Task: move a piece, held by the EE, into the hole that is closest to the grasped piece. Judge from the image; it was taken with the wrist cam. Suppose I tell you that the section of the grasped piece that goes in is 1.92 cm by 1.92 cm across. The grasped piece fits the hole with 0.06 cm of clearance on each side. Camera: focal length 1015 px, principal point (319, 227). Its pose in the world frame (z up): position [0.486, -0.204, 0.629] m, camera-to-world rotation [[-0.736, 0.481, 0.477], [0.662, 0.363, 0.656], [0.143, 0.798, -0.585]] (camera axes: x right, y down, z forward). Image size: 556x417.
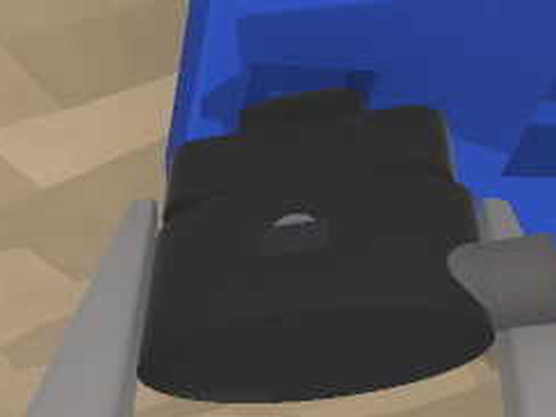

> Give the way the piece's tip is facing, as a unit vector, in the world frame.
[-0.03, 0.18, -0.98]
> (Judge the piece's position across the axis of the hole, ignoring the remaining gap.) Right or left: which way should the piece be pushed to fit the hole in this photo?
It should be pushed to the left.
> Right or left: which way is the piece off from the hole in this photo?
It's off to the right.
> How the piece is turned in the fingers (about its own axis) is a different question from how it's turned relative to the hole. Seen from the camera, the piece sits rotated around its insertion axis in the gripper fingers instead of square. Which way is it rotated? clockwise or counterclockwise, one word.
counterclockwise
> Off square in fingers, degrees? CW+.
-12°
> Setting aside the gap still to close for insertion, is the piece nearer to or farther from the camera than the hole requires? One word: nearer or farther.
nearer
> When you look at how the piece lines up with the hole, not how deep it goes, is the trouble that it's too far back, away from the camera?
No
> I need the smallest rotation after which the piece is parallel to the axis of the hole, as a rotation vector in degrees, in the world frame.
[-10, -2, 0]
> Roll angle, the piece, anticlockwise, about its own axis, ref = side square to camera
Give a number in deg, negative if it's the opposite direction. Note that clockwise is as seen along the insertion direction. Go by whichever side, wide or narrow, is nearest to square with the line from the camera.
13
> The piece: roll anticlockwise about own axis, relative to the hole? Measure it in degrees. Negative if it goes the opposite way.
25
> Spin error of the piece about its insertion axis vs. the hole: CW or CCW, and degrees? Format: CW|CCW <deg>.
CCW 25
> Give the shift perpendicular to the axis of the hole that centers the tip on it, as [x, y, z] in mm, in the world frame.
[2.7, 1.5, 0.0]
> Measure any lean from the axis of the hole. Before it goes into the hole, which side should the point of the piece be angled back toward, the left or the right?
It should be angled back toward the left.
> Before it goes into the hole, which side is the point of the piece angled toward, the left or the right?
It's angled toward the right.
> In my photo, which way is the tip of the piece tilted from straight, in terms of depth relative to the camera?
Away from the camera
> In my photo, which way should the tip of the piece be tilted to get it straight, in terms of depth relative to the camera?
Toward the camera
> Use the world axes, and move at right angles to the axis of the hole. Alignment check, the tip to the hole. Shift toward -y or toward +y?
+y
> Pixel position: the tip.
(313, 113)
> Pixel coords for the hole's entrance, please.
(305, 114)
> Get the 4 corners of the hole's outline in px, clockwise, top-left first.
(256, 67), (378, 75), (348, 156), (236, 152)
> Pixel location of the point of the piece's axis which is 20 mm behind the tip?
(312, 199)
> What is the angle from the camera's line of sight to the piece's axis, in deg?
41
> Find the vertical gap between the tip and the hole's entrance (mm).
2.5
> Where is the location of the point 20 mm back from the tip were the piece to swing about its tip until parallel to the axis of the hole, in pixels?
(331, 207)
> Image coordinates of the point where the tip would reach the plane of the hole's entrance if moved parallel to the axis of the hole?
(311, 102)
